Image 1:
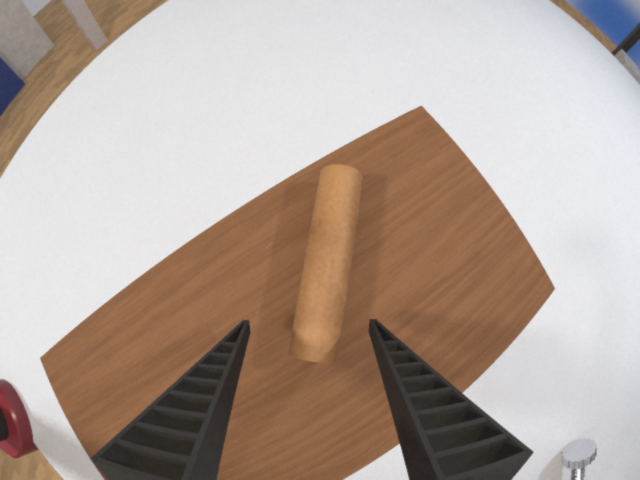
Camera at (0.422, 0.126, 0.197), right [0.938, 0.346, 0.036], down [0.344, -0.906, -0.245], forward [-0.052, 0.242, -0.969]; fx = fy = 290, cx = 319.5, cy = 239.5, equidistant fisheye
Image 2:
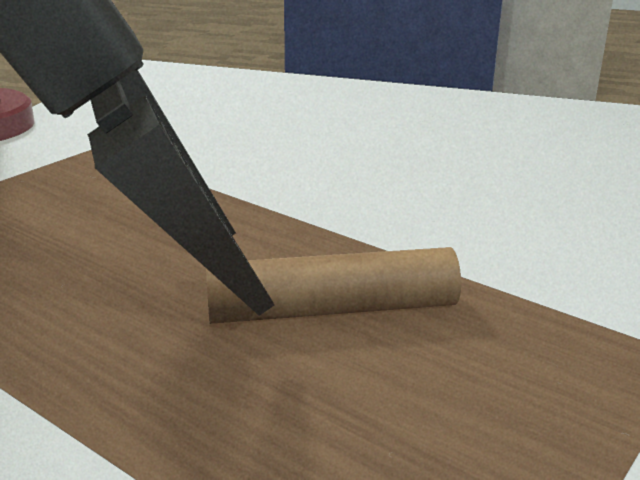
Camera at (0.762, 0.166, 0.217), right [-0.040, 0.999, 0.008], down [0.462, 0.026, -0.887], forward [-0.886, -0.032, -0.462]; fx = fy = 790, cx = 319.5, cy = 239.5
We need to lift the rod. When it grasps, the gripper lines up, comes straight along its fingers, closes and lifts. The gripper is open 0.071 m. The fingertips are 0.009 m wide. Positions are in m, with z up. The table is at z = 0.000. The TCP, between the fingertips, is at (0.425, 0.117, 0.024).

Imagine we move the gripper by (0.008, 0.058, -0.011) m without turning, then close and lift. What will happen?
It's held firmly, and lifts cleanly.

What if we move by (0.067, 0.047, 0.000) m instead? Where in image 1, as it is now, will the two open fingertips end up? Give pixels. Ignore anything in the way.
(382, 291) and (480, 285)

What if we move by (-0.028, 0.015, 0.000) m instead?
(217, 285) and (333, 286)

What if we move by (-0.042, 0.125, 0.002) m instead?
(266, 132) and (365, 132)
